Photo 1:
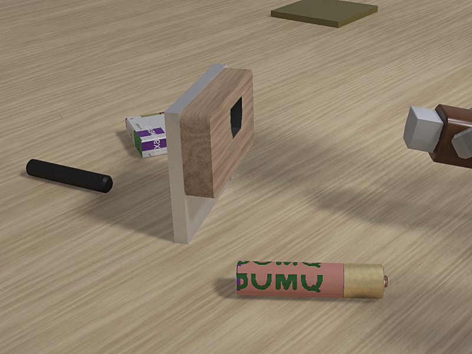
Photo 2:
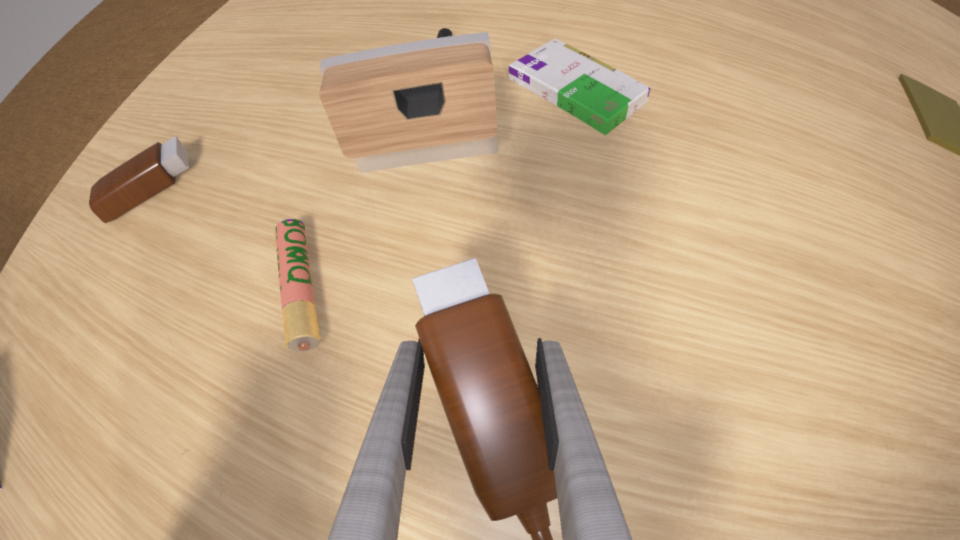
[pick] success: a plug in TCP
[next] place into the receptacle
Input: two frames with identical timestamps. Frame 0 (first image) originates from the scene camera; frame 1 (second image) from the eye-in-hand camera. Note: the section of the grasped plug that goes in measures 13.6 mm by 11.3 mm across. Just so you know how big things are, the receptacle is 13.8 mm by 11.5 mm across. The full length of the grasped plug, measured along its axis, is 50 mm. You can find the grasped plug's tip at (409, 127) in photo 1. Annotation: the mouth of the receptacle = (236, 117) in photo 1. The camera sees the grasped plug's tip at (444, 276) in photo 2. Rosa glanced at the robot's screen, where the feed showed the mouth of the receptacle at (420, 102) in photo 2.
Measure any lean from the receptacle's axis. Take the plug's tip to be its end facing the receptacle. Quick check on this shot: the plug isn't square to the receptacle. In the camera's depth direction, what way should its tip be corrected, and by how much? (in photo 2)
Away from the camera, 10.2°

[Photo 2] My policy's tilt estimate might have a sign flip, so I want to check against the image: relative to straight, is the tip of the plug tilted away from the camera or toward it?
The tip is tilted toward the camera.

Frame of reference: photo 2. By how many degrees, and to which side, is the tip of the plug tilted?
14.6° to the left

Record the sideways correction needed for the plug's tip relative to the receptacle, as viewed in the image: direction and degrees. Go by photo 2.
Right, 14.6°

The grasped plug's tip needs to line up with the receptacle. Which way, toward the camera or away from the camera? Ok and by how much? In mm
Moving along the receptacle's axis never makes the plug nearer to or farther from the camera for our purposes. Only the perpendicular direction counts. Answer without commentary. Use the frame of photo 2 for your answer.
0 mm

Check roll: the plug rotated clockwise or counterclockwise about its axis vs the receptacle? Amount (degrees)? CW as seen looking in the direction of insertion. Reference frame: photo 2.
4.5 deg clockwise

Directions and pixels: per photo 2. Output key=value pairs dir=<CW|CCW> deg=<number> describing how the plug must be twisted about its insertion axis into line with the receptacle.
dir=CCW deg=4.5

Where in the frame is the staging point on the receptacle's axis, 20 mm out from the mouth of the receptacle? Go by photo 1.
(292, 122)

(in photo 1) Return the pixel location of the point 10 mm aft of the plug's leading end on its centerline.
(438, 133)

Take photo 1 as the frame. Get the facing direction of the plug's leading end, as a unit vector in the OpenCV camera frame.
[-0.98, -0.17, -0.02]

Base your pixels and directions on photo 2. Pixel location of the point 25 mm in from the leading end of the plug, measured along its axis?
(484, 387)

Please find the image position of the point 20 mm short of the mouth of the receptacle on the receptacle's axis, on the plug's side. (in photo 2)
(421, 149)

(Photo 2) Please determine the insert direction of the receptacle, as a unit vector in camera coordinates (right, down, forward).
[-0.10, -0.86, 0.50]

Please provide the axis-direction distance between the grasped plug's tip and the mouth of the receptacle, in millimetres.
59

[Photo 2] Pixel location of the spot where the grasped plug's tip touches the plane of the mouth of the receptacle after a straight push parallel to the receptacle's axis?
(432, 100)

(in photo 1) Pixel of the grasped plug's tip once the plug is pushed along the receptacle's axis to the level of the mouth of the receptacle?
(239, 114)
